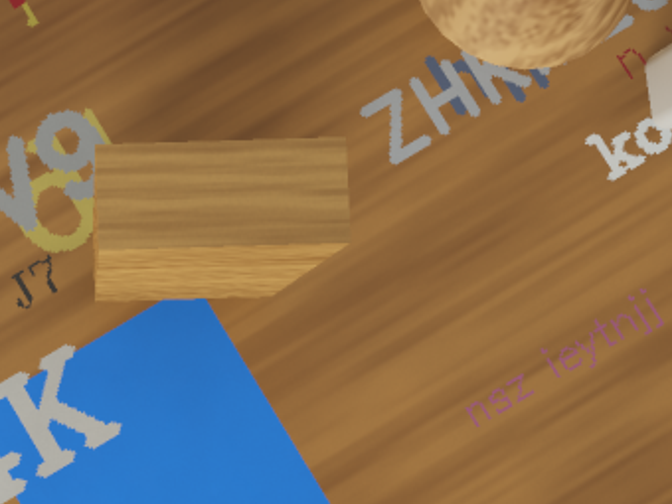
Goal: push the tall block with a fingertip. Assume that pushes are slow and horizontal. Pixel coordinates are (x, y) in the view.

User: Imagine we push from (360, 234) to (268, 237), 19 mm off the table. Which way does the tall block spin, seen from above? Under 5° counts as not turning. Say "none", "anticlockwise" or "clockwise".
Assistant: none
